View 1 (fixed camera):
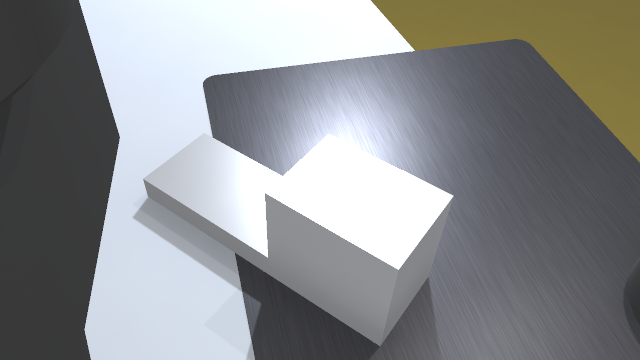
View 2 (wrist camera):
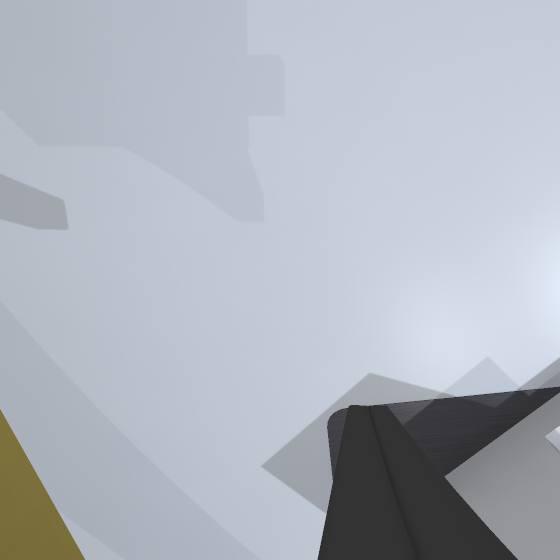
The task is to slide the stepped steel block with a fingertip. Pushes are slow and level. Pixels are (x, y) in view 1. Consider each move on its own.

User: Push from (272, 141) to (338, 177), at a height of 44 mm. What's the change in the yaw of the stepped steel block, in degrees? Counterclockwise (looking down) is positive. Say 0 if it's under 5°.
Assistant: -11

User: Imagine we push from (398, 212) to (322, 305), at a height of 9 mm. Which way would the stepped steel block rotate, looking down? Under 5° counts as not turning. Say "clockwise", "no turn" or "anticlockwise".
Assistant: clockwise

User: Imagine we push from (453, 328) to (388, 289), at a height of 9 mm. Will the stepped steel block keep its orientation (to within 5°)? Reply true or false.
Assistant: true

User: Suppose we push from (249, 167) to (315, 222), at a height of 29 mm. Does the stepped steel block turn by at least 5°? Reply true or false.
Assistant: false

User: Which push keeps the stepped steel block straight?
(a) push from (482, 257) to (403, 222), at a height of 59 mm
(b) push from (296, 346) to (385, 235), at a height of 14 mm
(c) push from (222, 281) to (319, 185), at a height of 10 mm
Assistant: (a)

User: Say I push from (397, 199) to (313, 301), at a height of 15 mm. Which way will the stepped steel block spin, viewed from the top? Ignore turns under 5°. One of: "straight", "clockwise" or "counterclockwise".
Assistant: clockwise

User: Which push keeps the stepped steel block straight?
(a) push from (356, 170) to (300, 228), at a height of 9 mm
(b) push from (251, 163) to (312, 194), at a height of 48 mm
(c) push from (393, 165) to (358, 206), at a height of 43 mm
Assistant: (b)
